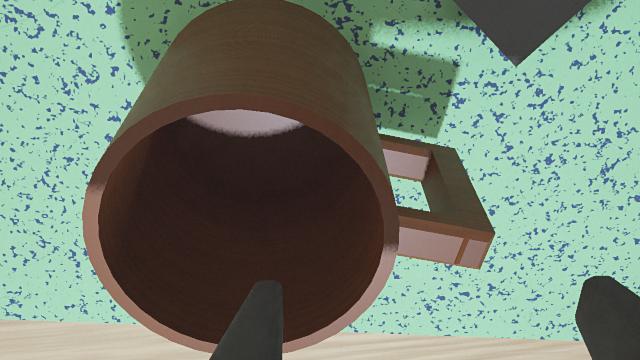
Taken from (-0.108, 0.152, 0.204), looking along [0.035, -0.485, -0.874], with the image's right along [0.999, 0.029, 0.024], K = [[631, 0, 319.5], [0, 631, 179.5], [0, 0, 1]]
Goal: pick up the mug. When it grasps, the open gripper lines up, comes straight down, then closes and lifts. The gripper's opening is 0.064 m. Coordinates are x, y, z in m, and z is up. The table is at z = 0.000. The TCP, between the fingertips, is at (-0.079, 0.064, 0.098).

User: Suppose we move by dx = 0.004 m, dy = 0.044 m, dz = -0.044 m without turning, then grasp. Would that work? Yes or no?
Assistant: No
